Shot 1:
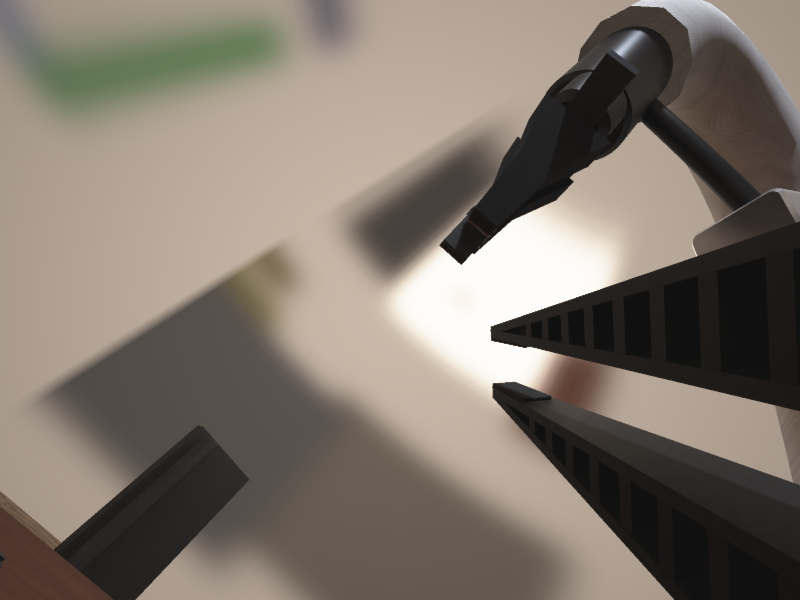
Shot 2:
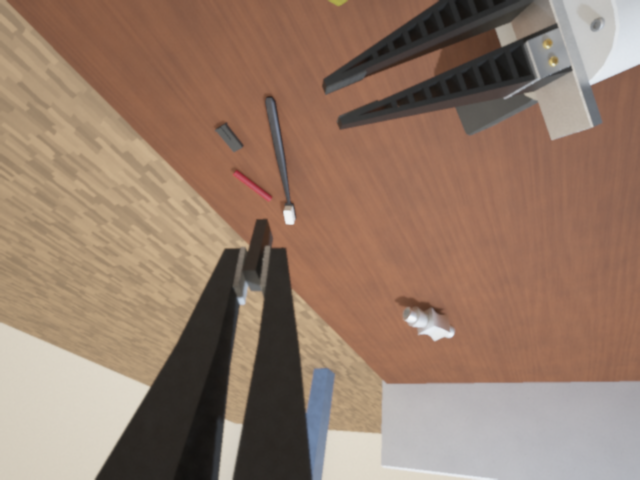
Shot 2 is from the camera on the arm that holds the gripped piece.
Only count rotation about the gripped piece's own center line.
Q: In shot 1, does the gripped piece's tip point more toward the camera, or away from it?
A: Toward
